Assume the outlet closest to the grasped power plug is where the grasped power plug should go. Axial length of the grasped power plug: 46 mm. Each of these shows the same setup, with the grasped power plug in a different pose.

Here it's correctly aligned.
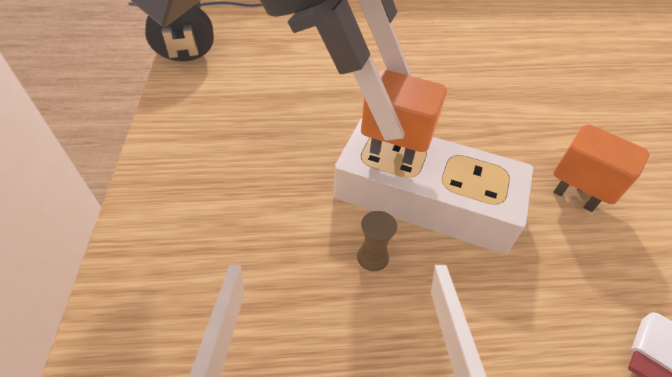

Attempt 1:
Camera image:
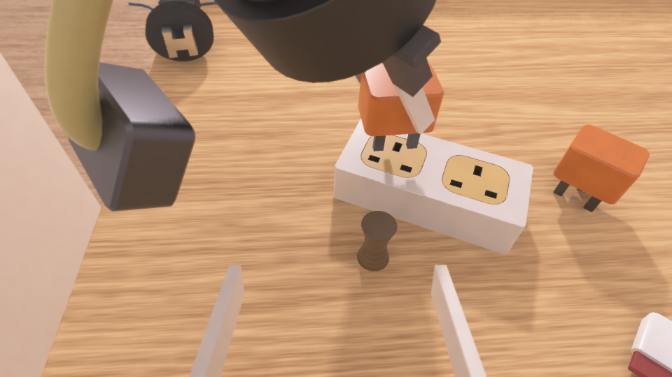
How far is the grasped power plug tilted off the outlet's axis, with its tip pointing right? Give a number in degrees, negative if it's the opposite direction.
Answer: 0
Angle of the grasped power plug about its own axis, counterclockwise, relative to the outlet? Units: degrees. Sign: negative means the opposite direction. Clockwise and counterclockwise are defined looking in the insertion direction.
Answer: 29
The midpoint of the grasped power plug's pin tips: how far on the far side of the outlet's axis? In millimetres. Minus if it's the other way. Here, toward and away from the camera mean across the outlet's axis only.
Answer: 2.3
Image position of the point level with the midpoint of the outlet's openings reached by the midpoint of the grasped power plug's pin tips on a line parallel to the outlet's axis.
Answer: (389, 150)

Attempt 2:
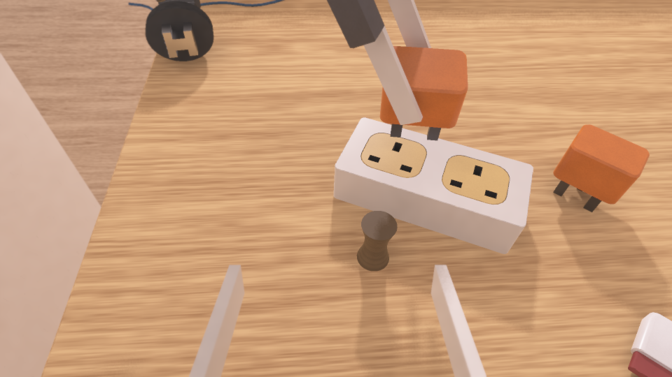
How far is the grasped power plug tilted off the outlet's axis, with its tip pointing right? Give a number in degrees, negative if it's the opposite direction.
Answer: 1
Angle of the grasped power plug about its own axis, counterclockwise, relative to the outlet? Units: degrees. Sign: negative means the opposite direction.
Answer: 14
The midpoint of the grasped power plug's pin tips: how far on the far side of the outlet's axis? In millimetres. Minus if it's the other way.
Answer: -0.2
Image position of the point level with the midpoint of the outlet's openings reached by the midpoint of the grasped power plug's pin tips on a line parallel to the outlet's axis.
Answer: (406, 156)

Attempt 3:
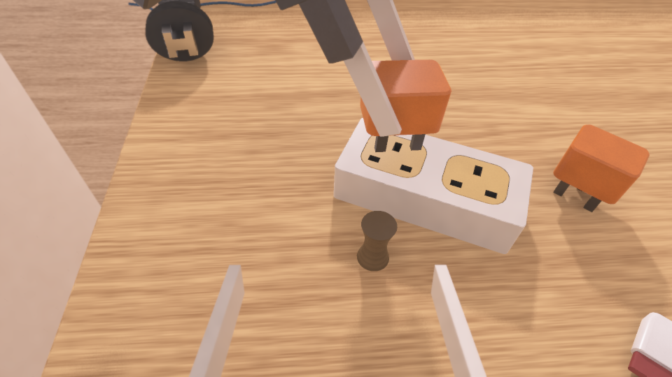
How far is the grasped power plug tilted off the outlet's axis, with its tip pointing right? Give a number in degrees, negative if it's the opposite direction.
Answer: -1
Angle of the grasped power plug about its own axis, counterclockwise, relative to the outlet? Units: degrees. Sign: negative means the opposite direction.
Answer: 28
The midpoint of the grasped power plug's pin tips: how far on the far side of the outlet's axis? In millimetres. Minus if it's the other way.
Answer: -8.0
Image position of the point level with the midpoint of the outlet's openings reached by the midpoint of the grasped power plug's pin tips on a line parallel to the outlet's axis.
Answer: (389, 162)

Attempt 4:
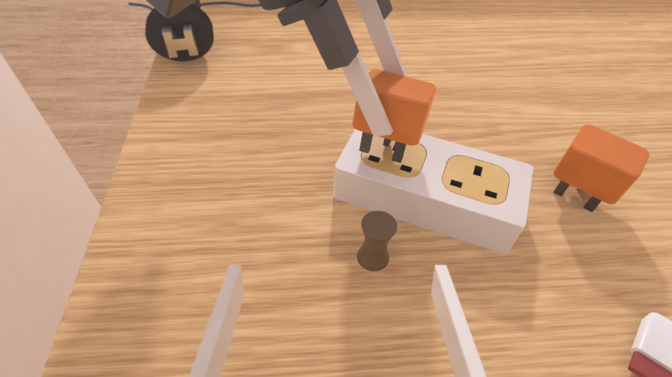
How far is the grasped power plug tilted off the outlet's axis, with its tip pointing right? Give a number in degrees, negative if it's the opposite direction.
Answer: -3
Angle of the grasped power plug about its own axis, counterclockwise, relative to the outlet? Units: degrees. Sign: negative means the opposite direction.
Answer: 1
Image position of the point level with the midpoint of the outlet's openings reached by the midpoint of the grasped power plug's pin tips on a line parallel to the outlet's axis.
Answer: (383, 152)

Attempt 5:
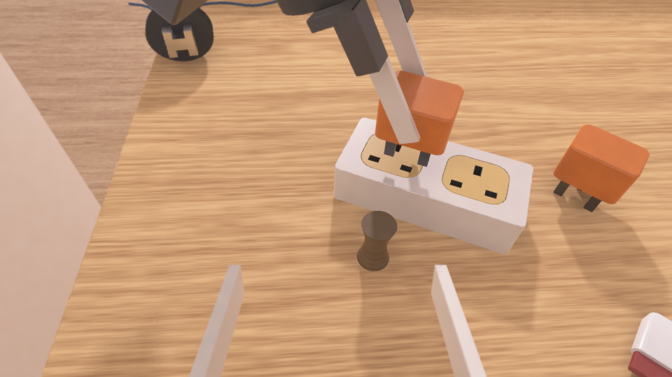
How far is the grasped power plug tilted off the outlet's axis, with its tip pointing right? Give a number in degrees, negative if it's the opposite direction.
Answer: 0
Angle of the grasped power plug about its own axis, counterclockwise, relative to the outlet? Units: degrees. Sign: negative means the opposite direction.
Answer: 0
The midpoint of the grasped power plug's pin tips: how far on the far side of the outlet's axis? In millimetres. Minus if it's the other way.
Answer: -1.6
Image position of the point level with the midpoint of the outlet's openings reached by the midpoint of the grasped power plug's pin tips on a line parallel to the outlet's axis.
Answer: (407, 158)
